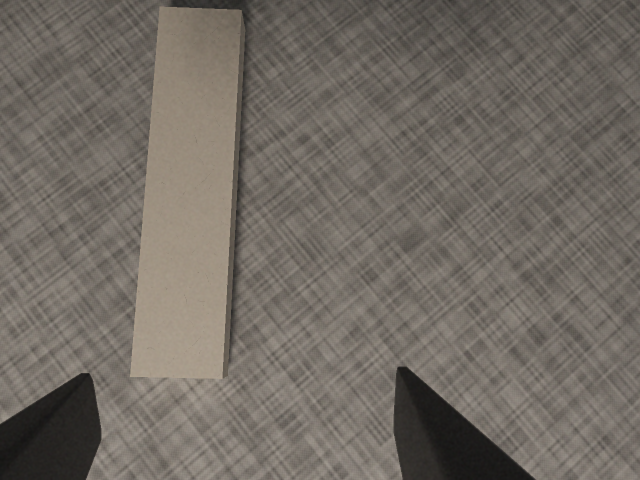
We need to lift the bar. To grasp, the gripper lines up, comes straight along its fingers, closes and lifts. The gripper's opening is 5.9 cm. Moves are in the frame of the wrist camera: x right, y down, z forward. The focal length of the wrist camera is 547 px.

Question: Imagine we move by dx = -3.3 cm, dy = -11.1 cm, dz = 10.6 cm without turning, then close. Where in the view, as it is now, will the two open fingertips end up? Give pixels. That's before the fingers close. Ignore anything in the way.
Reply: (123, 40) and (274, 40)

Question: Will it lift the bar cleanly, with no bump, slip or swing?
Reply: Yes
